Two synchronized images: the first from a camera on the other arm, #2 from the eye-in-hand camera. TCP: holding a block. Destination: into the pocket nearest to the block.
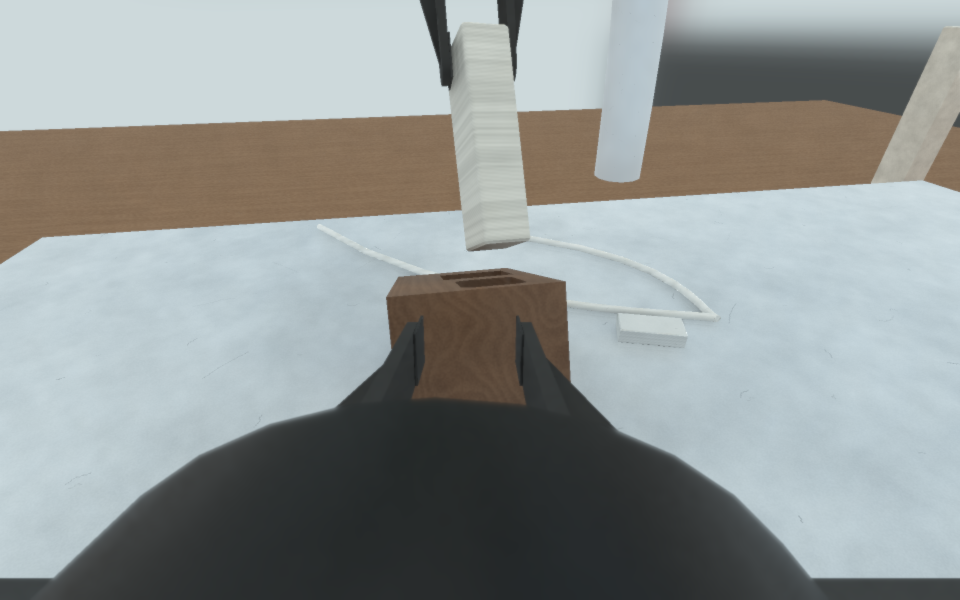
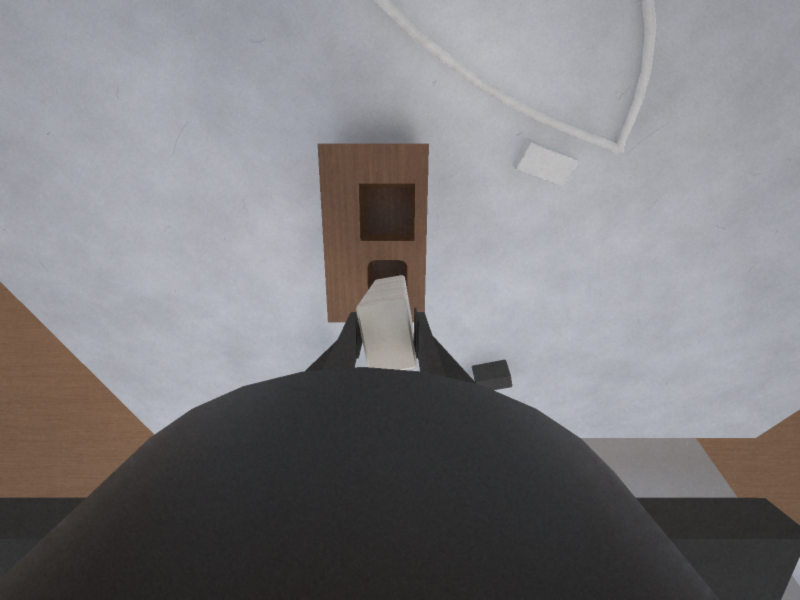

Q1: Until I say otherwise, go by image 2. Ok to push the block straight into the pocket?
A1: No. Tilt the block's back end 6 deg toward the bottom of the picture, pivoting on its tip. Roll it 10 deg clockwise, as seen from its back end. Shift the block 3.7 mm to the left and 4.7 mm toward the top of the picture. Then slide it straight in.

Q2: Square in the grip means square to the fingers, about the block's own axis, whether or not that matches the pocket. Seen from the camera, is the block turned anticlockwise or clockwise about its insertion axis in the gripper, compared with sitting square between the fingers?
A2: Anticlockwise

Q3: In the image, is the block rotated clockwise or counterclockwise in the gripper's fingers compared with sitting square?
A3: counterclockwise
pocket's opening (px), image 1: (488, 281)
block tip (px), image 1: (496, 246)
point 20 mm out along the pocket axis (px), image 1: (485, 234)
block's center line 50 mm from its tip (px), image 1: (483, 124)
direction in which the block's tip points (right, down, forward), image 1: [0.11, 0.99, 0.02]
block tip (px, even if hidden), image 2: (393, 299)
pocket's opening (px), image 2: (387, 286)
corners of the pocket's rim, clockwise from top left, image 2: (367, 260), (407, 260), (407, 312), (368, 312)
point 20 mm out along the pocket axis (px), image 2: (386, 294)
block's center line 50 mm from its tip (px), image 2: (390, 317)
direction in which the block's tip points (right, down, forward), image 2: [0.02, -0.16, 0.99]
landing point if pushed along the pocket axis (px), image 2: (393, 293)
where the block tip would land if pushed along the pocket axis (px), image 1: (499, 282)

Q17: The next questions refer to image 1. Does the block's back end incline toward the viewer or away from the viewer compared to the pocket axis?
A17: away

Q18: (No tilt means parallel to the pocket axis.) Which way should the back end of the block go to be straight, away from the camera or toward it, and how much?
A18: Toward the camera, 6 degrees.
